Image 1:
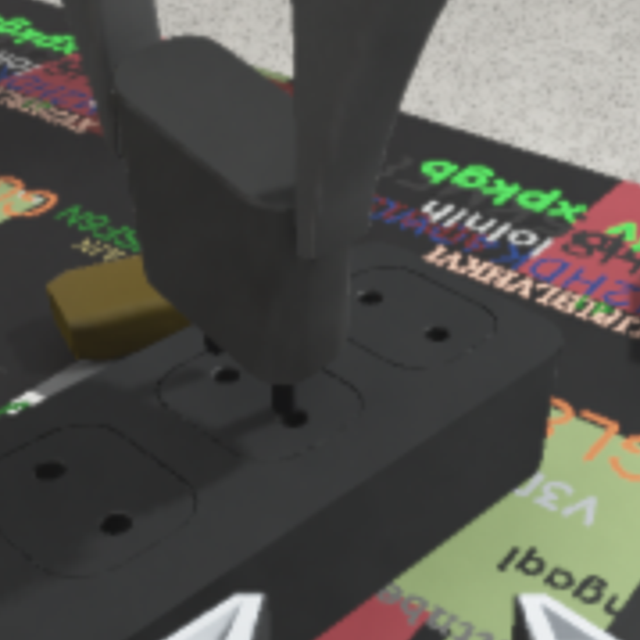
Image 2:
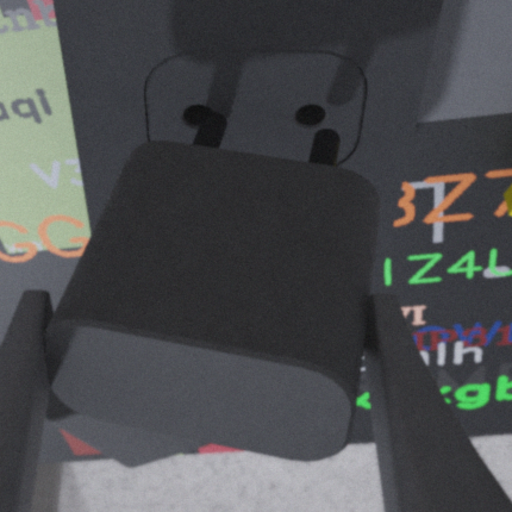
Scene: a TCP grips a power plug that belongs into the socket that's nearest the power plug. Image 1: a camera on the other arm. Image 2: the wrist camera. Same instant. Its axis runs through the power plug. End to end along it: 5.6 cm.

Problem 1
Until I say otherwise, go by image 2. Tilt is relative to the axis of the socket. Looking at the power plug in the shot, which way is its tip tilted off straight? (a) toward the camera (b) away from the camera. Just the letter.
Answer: b
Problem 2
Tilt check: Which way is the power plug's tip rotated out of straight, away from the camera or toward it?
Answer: The tip is rotated 10° away from the camera.
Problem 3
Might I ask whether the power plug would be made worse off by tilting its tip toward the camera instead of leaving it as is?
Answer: No
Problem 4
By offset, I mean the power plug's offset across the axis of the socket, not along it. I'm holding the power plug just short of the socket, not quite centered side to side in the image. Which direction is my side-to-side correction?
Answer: Leftward.
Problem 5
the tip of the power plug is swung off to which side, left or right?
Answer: right
